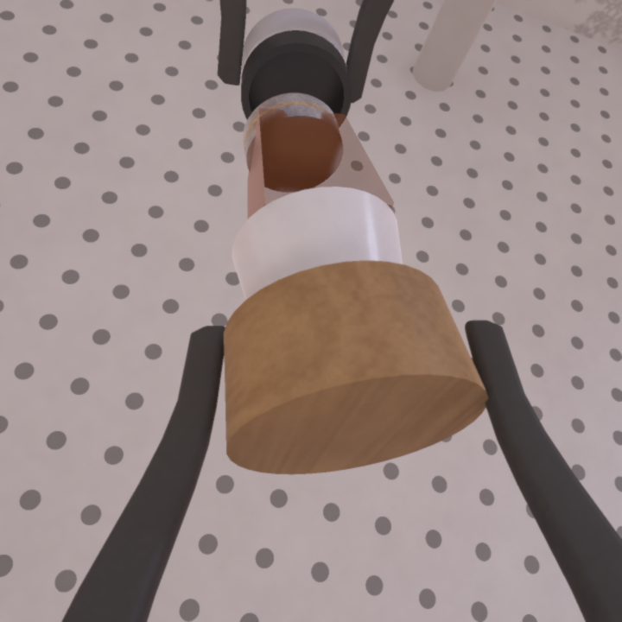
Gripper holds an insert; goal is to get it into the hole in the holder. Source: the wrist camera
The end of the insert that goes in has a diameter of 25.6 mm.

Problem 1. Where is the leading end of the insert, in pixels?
(289, 132)
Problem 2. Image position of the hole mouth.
(296, 99)
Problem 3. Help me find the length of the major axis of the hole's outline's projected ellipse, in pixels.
95 px
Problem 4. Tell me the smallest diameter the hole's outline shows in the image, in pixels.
89 px
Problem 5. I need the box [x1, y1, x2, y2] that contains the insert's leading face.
[244, 92, 333, 166]
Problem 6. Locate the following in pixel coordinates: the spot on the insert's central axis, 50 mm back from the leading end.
(323, 282)
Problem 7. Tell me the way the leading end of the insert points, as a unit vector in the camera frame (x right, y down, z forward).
[-0.17, -0.84, 0.52]
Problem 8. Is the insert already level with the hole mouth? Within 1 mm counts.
No
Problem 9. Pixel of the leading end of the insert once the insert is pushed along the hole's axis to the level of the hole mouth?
(287, 100)
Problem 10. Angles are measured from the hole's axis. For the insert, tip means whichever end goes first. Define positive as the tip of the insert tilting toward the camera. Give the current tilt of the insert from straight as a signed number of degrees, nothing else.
8
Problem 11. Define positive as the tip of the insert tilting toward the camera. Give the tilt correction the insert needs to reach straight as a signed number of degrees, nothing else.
-8
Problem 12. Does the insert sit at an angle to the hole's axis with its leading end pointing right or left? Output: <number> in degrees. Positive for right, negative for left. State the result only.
-6
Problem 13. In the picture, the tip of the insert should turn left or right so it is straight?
right
